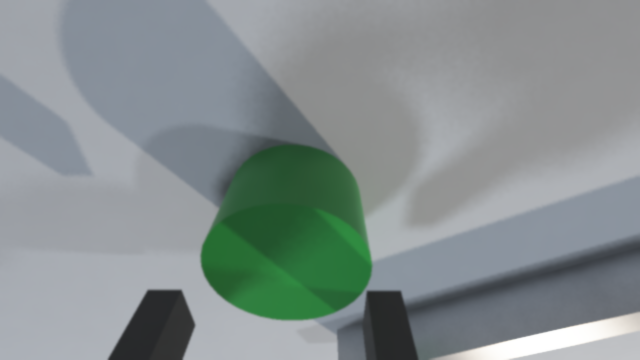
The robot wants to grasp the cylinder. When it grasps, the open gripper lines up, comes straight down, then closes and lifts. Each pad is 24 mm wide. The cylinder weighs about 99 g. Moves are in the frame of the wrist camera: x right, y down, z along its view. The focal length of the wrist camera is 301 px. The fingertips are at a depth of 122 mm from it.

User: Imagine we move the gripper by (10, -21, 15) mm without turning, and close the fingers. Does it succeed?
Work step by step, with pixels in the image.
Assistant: Open fingertips: (226, 246) and (382, 247)
Their height above the table: 12 mm
Way in: clear.
The fingers overlap it by 27 mm from their tips.
Width at the pads: 58 mm
Once gripped, the pads press on it about 10° from head-on.
Weight: about 99 g
Center of mass: (291, 232), 17 mm horizontally from the middle of where it's gripped
The pads can hold that.
Answer: Yes.

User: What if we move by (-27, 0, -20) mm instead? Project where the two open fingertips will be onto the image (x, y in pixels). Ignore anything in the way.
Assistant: (84, 332) and (292, 333)
